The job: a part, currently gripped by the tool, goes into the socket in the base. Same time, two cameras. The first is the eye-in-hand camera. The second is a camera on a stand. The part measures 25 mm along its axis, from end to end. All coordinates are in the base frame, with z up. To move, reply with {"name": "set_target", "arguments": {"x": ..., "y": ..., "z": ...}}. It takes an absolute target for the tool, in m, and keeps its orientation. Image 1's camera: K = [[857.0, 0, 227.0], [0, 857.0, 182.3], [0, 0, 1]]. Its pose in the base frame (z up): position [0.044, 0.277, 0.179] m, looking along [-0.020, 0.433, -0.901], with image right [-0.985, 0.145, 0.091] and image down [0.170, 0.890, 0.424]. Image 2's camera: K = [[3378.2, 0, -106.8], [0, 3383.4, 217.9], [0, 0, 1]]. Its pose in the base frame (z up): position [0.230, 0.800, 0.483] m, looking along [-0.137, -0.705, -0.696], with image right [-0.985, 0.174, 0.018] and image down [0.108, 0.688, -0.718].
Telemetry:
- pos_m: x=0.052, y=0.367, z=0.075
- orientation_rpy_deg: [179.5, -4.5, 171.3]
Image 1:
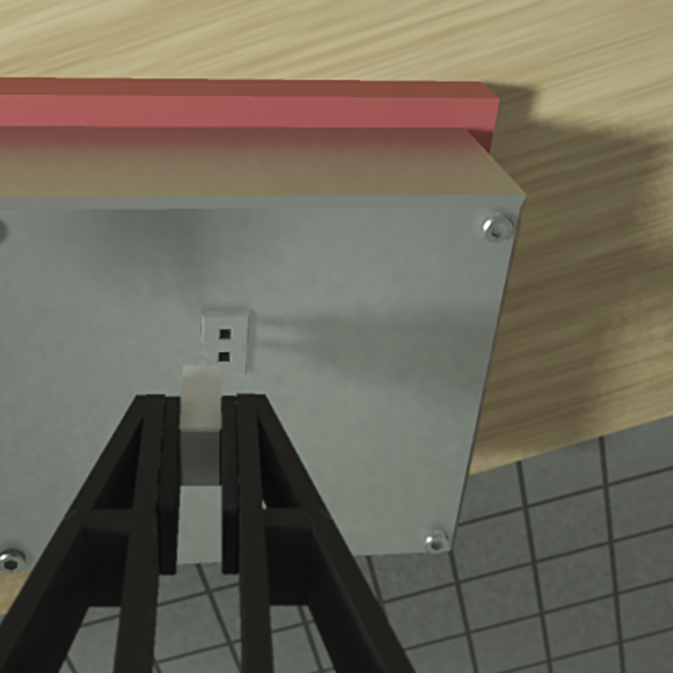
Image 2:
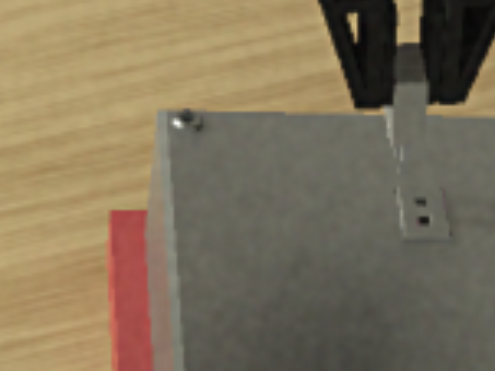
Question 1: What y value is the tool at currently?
0.367 m

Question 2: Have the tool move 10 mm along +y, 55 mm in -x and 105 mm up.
{"name": "set_target", "arguments": {"x": -0.003, "y": 0.377, "z": 0.180}}
